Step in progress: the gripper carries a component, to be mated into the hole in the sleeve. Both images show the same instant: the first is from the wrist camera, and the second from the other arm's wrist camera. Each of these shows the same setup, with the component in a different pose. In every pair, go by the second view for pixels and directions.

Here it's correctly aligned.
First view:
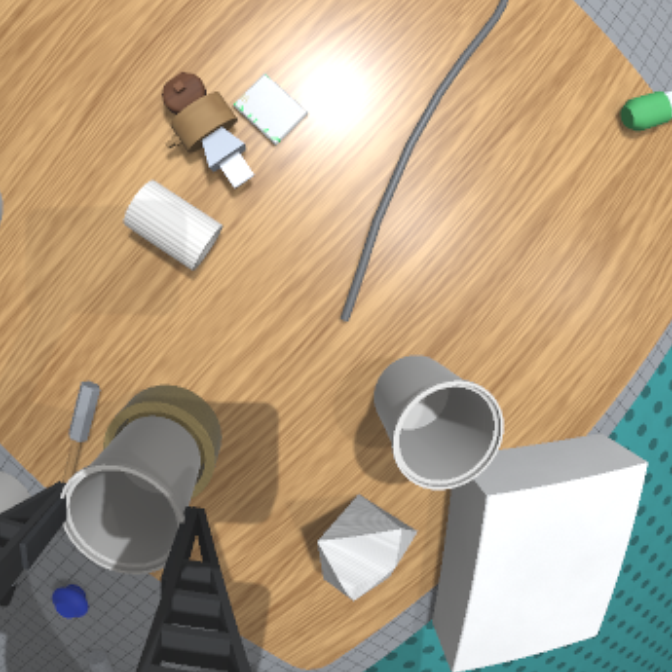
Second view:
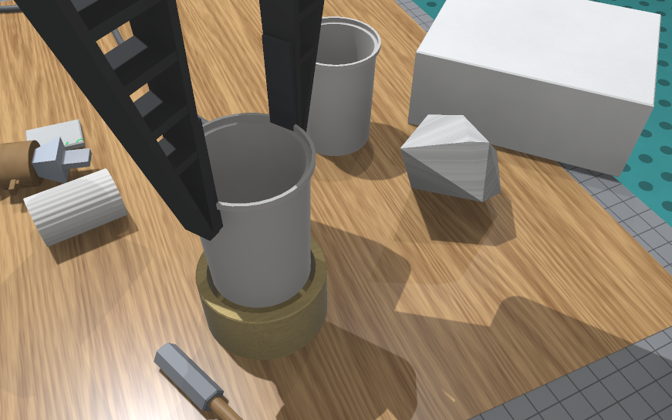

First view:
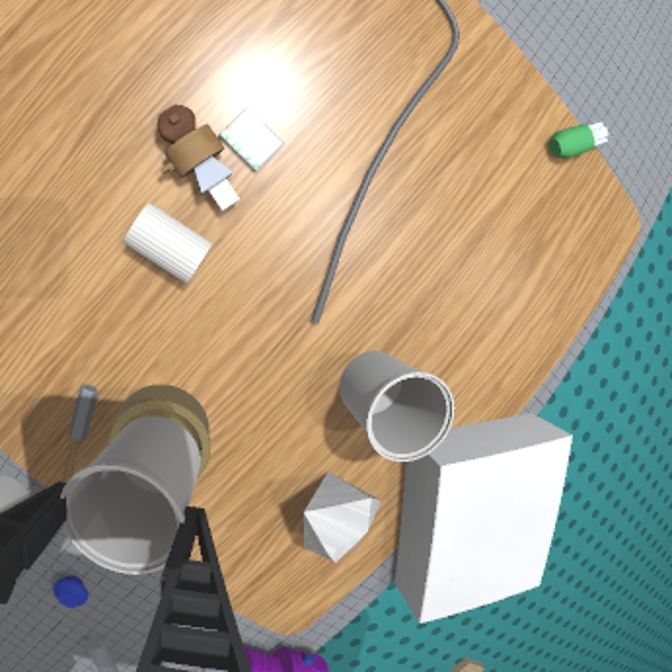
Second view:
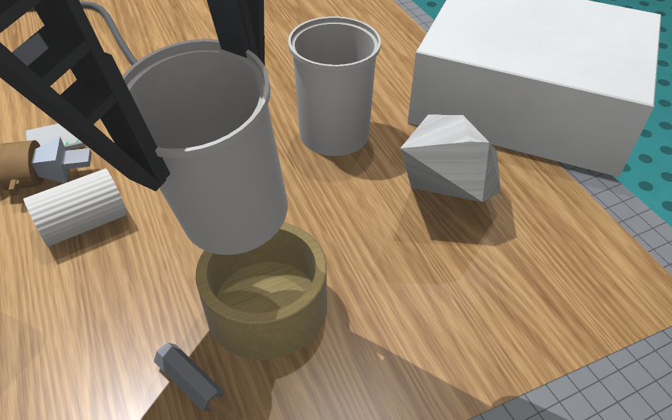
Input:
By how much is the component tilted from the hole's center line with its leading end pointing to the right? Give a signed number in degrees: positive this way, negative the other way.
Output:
6
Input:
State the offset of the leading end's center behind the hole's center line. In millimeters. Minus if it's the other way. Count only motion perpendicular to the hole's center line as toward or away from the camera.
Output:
5
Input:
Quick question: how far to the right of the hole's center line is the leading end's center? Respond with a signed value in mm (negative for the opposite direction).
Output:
-5
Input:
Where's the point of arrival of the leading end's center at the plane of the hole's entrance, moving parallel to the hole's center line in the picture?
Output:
[243, 258]
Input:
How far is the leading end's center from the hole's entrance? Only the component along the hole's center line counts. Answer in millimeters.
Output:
24 mm

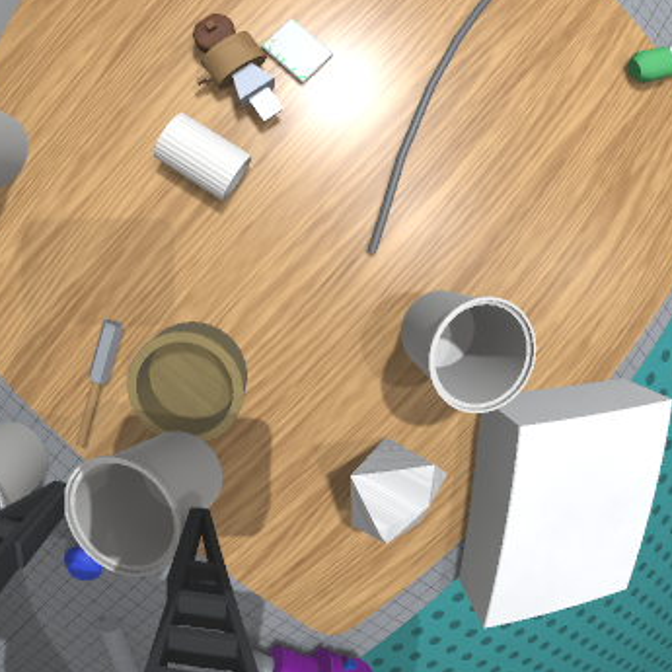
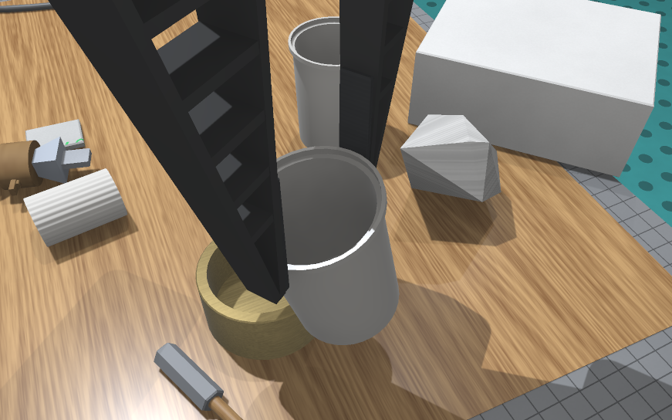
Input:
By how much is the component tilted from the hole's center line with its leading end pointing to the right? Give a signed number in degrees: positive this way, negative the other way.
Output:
13
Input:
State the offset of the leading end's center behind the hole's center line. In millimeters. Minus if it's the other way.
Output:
-17
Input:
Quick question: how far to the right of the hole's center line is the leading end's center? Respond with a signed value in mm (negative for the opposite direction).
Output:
27
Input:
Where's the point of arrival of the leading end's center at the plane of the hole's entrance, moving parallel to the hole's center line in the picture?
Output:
[346, 303]
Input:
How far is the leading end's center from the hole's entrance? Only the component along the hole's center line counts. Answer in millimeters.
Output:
4 mm

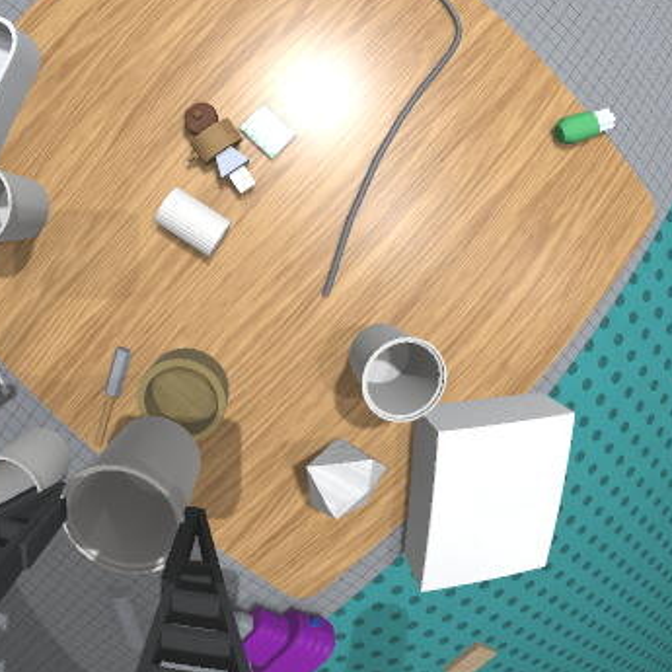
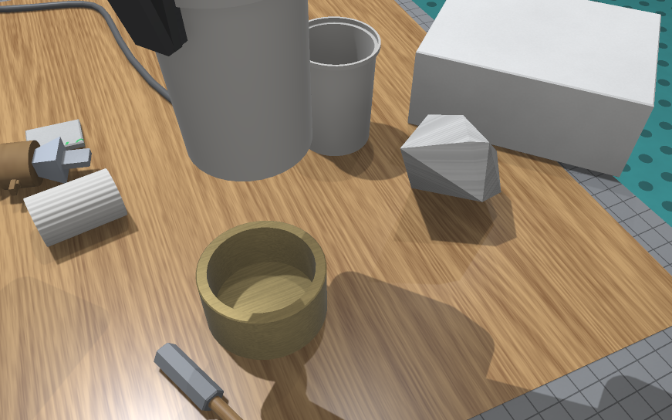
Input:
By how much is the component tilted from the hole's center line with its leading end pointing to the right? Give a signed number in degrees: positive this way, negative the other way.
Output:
2
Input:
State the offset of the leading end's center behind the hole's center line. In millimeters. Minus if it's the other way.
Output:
-1
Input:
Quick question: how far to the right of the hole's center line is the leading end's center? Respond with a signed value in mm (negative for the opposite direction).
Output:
2
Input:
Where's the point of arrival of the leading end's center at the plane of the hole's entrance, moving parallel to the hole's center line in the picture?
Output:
[267, 270]
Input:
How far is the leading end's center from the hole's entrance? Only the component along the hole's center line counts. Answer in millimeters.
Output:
57 mm

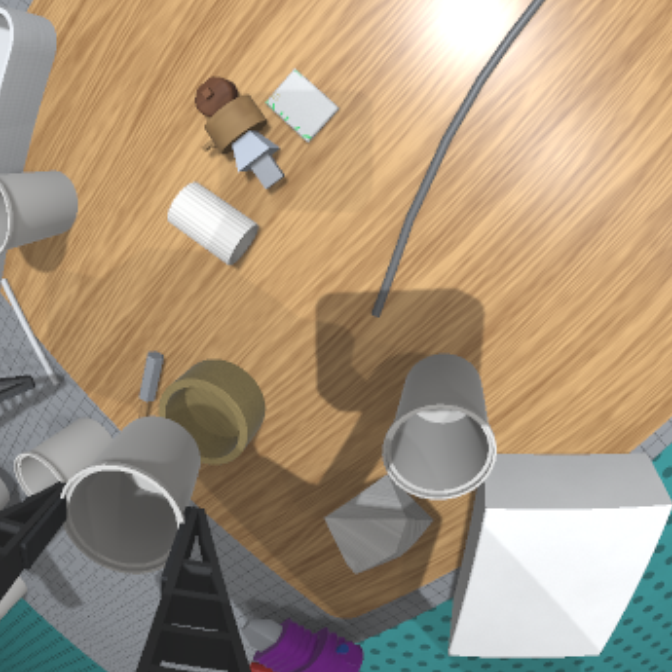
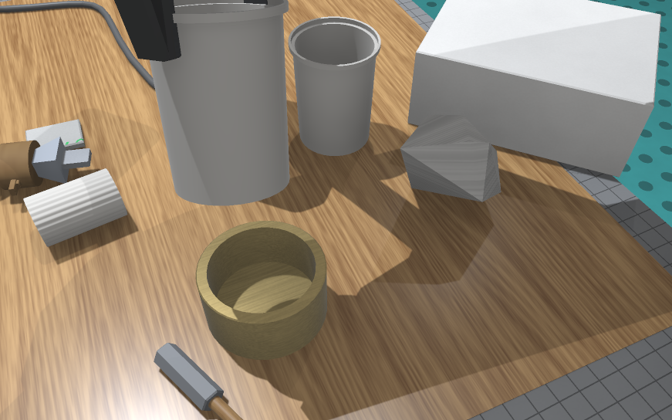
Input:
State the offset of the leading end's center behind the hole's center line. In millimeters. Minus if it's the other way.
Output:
4
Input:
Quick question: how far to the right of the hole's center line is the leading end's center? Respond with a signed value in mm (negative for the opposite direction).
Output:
-5
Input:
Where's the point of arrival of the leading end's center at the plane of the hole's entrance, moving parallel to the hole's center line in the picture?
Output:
[246, 261]
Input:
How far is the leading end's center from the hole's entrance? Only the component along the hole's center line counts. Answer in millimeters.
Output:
37 mm
